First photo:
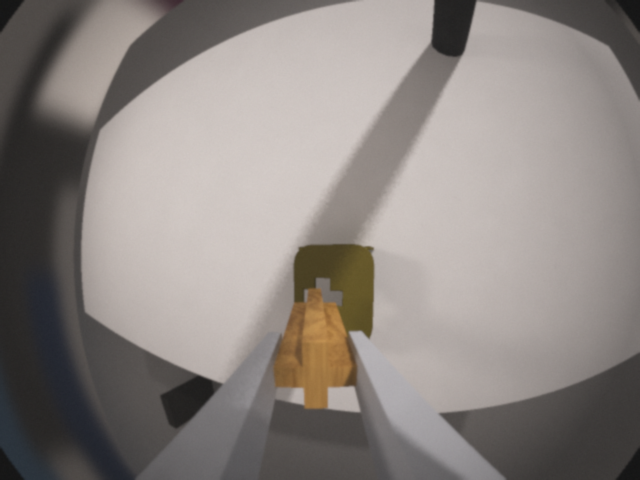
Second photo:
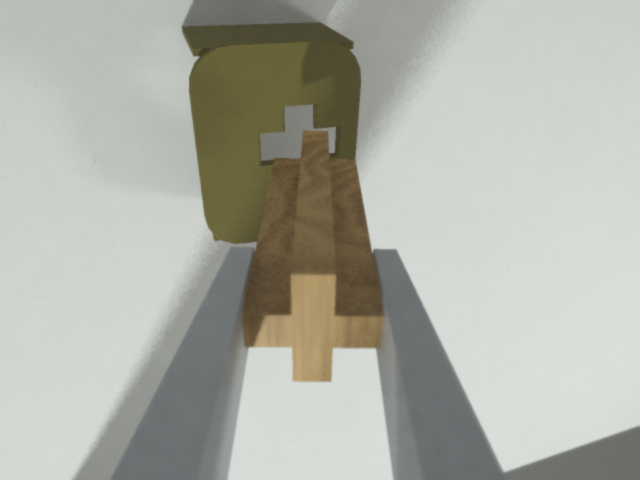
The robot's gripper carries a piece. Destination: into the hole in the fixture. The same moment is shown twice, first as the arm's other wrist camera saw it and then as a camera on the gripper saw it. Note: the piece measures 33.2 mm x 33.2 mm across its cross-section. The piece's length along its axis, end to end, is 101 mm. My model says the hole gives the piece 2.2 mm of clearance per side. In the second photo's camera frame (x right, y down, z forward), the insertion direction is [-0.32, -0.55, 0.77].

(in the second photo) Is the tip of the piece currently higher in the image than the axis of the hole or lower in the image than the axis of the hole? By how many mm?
2.7 mm higher
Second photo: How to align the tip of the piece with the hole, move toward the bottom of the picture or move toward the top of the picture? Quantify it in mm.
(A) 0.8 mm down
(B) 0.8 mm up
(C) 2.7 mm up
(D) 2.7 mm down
D
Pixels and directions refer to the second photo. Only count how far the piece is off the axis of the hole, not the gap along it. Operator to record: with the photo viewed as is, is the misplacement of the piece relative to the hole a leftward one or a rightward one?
Leftward
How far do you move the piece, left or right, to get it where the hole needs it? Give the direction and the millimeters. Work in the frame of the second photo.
3.1 mm right
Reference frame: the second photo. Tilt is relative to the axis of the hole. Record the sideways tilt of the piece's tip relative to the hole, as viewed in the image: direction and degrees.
Right, 18.1°
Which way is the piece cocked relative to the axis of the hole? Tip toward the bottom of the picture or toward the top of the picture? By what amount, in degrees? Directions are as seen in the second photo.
3.8° down
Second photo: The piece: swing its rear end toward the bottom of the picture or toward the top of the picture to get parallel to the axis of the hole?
down
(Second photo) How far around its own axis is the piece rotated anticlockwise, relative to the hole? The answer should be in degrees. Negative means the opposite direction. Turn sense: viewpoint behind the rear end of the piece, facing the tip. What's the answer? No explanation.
0.0
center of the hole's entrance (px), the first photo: (322, 298)
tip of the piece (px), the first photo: (314, 308)
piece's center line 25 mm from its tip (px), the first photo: (314, 318)
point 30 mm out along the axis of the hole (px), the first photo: (311, 304)
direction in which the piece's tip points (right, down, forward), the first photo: [-0.02, 0.00, 1.00]
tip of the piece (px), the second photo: (314, 170)
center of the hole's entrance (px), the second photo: (300, 145)
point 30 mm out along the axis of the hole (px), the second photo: (320, 172)
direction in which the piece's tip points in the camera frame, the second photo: [-0.01, -0.52, 0.85]
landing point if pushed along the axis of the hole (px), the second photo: (293, 141)
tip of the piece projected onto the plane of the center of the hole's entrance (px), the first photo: (325, 301)
